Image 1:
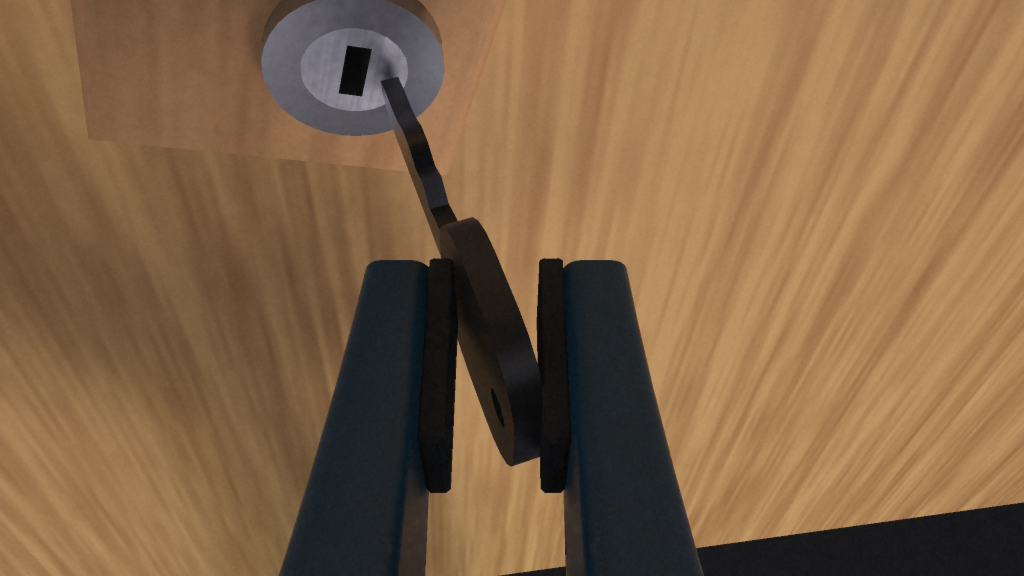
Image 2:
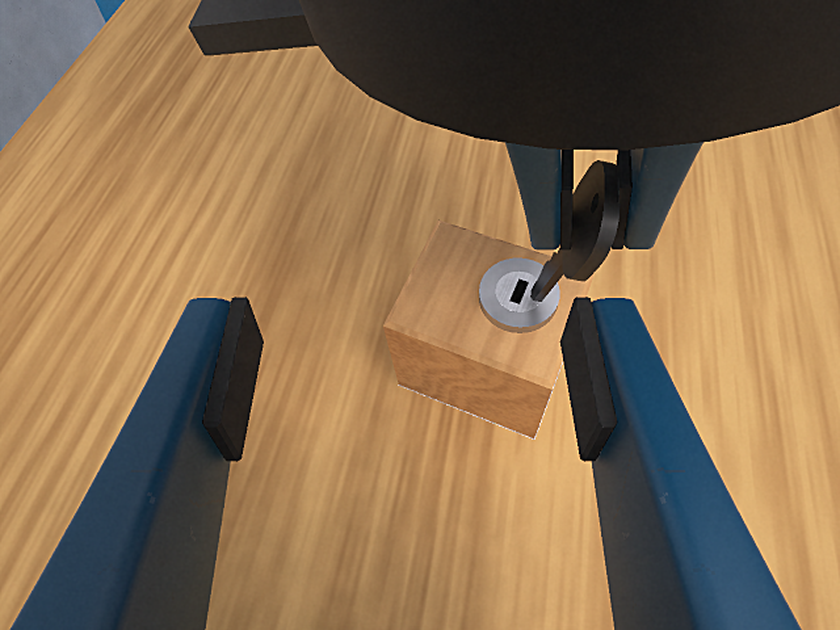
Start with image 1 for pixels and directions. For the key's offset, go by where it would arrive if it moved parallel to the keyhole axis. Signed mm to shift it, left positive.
4.1 mm

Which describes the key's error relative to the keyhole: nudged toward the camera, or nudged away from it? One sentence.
It's nudged away from the camera.

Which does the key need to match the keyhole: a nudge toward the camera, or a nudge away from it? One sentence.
It needs a nudge toward the camera.

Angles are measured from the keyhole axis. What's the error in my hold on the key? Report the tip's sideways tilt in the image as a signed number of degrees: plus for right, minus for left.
-12°

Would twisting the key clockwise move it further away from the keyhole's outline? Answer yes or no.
No

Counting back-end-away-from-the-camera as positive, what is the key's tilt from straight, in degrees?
3 degrees
